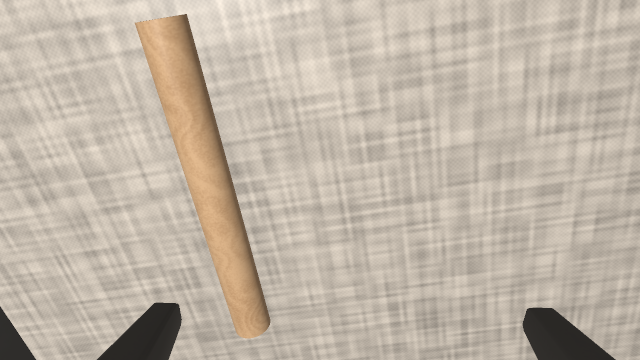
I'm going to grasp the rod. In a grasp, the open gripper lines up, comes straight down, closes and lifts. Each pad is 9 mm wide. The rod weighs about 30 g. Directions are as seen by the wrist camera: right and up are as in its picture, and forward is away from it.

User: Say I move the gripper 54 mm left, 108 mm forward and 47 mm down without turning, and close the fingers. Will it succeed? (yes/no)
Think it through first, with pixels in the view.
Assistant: Open fingertips: (153, 331) and (339, 333)
Their height above the table: 4 mm
Way in: clear.
Between the pads: nothing. They close 6 mm to the side of it.
Answer: no

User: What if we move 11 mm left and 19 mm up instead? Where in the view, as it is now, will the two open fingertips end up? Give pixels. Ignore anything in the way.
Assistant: (145, 252) and (489, 257)

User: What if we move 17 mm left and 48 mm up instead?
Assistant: (128, 162) and (472, 166)

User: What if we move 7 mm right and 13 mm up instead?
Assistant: (203, 271) and (547, 275)
